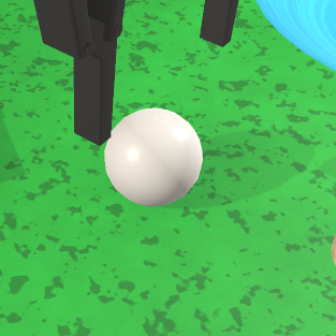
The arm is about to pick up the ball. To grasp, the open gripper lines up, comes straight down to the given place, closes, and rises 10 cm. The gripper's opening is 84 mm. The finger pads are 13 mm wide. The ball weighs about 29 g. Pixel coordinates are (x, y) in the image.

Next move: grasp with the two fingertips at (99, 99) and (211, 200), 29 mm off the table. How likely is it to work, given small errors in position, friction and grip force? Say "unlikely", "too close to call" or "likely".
too close to call
